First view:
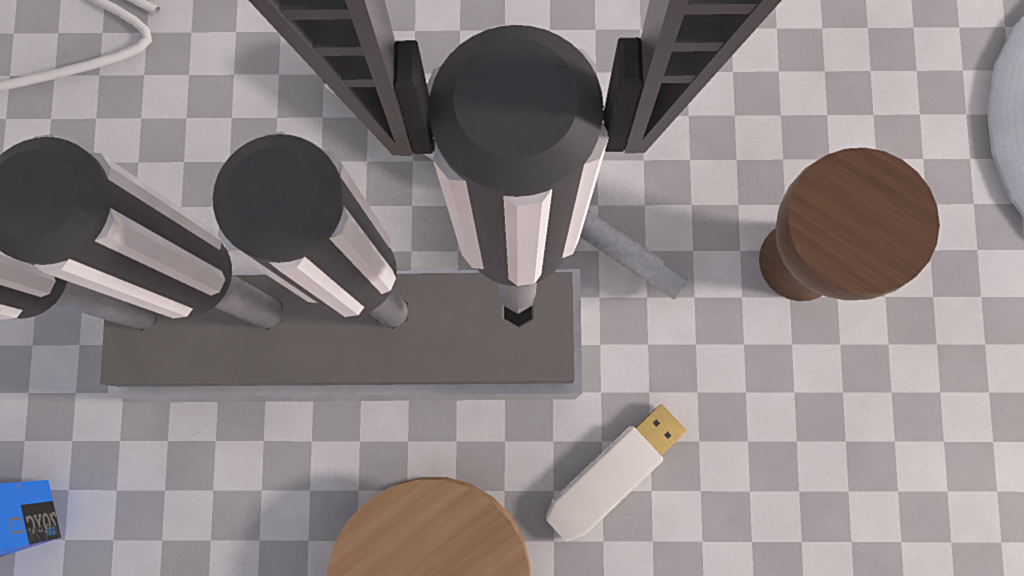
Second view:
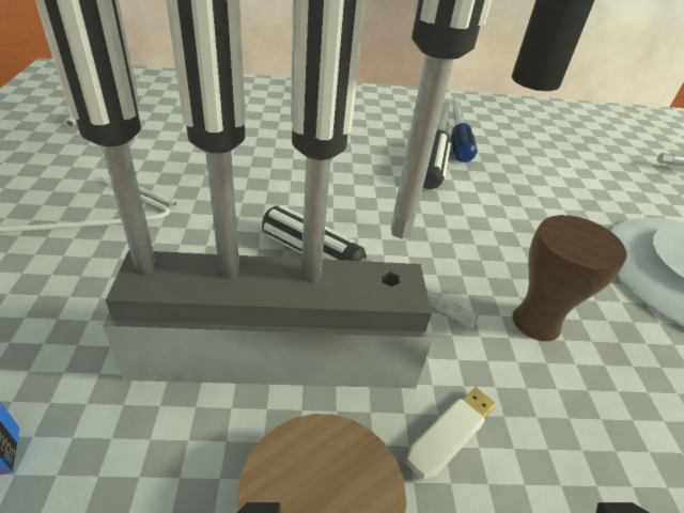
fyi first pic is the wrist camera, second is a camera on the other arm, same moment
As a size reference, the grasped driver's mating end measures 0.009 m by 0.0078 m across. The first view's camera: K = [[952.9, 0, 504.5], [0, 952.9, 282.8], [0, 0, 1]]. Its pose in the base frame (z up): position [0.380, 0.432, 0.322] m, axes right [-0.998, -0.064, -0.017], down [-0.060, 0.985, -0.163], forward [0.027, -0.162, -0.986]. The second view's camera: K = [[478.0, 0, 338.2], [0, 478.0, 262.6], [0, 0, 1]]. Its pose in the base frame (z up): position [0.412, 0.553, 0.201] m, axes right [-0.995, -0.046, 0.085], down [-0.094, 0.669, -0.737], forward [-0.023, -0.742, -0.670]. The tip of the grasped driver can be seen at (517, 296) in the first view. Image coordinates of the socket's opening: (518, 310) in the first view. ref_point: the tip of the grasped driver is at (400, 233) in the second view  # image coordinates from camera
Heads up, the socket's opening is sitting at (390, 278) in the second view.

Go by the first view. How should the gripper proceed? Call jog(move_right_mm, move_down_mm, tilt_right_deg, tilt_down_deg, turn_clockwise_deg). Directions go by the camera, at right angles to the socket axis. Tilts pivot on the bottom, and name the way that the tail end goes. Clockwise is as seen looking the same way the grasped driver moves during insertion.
jog(0.0, 0.0, 0, 0, 0)
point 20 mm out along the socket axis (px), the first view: (517, 300)
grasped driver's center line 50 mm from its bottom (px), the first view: (517, 259)
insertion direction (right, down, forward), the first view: [0.02, 0.16, 0.99]
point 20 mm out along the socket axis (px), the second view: (397, 245)
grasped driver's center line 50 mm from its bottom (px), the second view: (425, 120)
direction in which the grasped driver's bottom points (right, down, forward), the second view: [-0.09, 0.74, 0.67]
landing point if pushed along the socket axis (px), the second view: (390, 278)
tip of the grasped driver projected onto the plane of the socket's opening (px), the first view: (518, 310)
